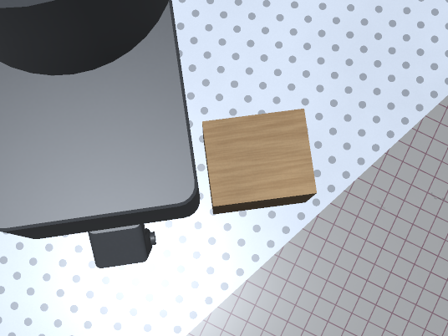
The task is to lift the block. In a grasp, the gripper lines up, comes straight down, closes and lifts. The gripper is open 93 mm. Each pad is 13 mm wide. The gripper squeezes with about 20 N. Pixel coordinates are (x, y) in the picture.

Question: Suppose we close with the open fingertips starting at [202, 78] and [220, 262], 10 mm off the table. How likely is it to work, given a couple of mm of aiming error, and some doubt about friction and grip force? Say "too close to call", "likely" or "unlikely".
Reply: likely
